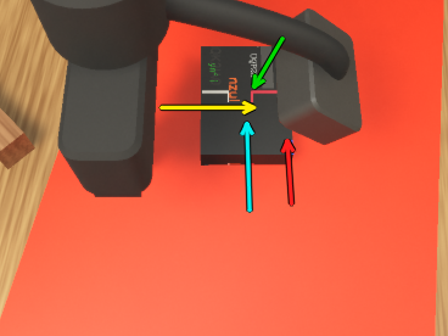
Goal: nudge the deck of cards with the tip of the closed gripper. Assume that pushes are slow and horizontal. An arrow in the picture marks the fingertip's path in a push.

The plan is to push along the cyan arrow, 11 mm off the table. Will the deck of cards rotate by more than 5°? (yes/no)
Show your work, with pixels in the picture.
The push goes from [249, 210] to [246, 123].
In the picture, it goes mostly up.
The center of mass is at [244, 104].
The push's line passes through the center of mass.
Pushing up, through the center of mass, slides it with almost no turn.
Answer: no
